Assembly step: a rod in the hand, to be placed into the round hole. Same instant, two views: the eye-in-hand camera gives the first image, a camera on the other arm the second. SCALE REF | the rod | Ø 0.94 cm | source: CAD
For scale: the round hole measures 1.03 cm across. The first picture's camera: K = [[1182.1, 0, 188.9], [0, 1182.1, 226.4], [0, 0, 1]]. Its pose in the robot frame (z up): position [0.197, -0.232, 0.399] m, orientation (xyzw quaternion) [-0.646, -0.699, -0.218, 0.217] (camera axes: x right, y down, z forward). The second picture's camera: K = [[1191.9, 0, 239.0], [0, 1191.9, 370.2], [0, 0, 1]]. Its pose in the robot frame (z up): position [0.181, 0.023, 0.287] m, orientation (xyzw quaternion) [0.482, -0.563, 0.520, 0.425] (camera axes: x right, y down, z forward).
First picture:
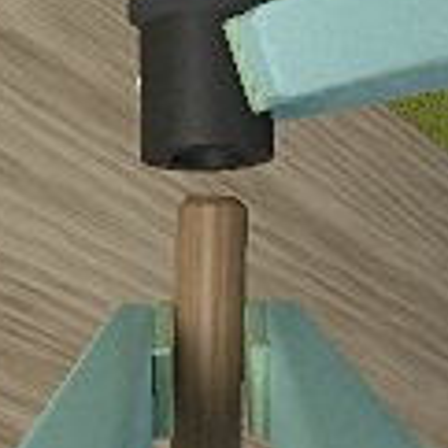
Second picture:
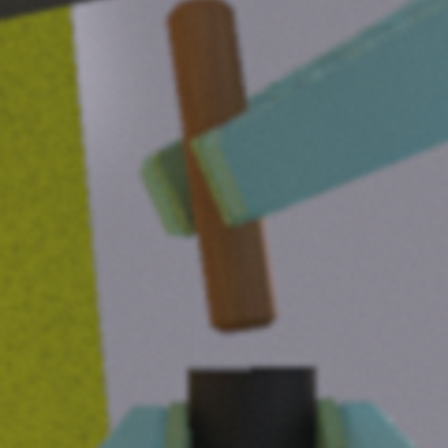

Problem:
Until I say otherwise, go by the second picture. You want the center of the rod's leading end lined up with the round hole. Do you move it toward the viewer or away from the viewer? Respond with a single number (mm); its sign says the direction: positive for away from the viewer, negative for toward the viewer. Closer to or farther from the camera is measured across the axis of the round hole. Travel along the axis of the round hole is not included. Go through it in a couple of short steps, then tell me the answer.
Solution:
The second picture: tip at (245, 331), round hole at (251, 367)
The first picture: tip at (213, 196), round hole at (207, 158)
Let g be the gap along the axis, d the offset away from the second picture's camera, and s the offset to the right in the second picture
s ≈ -0.7 mm
In the second picture it looks 4.9 mm out along the axis: 1.0 g - 0.01 d = 4.9
In the first picture it looks 0.6 mm across the axis (right is positive): -0.85 d + 0.53 s = 0.6
Solving: g = 4.9 mm, d = -1.1 mm
Answer: 1.1
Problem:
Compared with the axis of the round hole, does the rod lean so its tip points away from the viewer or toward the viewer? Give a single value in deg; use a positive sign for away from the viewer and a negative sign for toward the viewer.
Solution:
1
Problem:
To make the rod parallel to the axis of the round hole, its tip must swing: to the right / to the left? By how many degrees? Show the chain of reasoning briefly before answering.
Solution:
Tip at (245, 331)
30 mm back along its center line: (213, 111)
If it were straight, that would be at (241, 110)
The difference has a component of 27.3 px to the left
At about 7.38 px/mm, that's 27.3 / 7.38 = 3.7 mm
Its tail end leans asin(3.7 / 30) = 7° that way, so its tip points to the right
Answer: Left, 7 degrees
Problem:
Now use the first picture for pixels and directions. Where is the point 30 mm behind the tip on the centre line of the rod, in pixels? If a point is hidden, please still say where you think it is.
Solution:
(206, 421)
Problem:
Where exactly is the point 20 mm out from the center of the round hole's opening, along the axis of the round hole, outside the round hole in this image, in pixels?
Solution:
(211, 308)
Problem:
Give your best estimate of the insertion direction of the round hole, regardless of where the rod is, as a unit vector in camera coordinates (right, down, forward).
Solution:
[-0.02, -0.99, 0.15]
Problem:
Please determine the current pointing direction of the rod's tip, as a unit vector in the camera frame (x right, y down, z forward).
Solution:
[0.03, -1.00, 0.03]
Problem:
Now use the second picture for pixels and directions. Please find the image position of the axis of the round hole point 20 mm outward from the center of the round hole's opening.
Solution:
(248, 220)
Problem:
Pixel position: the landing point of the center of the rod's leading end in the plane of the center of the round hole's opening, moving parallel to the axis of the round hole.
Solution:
(246, 367)
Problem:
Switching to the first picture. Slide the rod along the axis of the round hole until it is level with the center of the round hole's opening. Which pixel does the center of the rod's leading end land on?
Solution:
(212, 160)
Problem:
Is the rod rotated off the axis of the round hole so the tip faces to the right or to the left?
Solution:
Right
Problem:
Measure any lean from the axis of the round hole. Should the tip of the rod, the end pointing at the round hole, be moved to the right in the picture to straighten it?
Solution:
No
